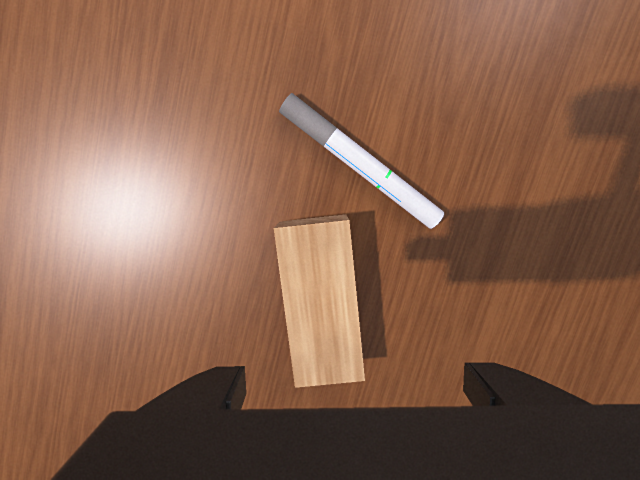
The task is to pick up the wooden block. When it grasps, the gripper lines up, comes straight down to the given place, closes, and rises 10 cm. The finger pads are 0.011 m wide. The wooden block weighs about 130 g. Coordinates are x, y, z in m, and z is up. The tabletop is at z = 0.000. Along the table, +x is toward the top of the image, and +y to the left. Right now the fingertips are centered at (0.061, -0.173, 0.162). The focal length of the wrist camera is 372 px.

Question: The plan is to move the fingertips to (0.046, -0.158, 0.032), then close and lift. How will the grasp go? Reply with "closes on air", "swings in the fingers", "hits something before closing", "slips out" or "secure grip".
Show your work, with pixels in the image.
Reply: Open fingertips: (262, 299) and (372, 297)
Their height above the table: 0.032 m
Way in: clear.
The fingers overlap it by 0.003 m from their tips.
Width at the pads: 0.053 m
Once gripped, the pads press on it about 5° from head-on.
Weight: about 130 g
Center of mass: (321, 299), 0.006 m horizontally from the middle of where it's gripped
The pads can hold that.
Answer: secure grip

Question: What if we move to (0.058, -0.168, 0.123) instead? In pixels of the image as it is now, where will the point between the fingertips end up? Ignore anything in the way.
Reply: (337, 340)

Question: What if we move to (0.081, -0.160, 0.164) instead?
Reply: (318, 329)
